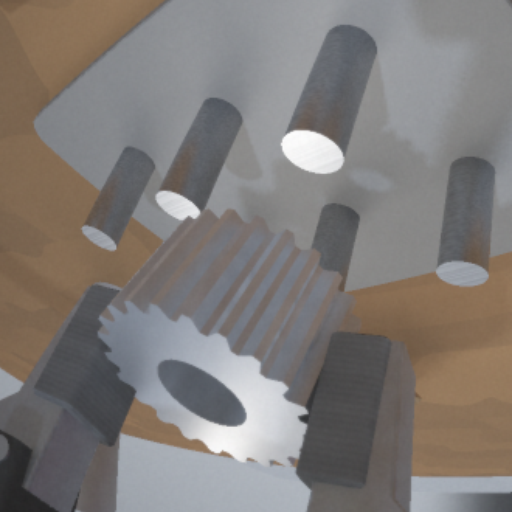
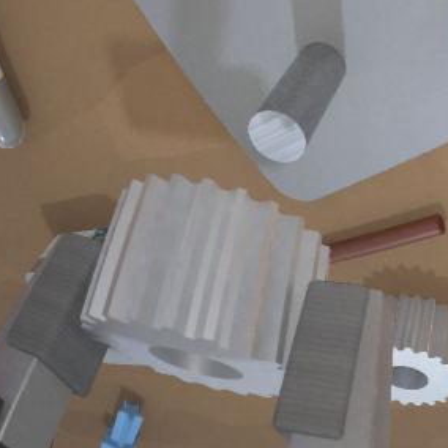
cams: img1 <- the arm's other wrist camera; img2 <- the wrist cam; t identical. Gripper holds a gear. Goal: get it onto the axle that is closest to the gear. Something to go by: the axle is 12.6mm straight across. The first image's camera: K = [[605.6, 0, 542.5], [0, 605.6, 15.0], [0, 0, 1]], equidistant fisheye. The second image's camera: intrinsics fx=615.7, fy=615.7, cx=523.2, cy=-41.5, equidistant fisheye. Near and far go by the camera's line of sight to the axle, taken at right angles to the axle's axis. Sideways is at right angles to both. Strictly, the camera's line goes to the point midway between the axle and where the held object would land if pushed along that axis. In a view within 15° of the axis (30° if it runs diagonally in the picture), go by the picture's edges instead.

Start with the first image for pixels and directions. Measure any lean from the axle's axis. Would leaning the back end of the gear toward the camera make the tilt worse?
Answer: Yes
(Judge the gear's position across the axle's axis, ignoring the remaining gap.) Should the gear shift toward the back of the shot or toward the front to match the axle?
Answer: Toward the front
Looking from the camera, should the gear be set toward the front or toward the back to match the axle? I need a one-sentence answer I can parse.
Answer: It should be set toward the front.
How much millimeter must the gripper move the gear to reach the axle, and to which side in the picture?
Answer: 1.1 mm to the right
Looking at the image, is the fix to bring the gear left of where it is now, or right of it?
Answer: The fix is to bring it right.
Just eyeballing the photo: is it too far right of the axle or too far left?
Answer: It's too far left.
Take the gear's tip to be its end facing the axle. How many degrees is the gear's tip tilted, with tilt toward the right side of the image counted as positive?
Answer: 12°
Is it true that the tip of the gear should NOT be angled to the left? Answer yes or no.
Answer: no
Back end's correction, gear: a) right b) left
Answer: a
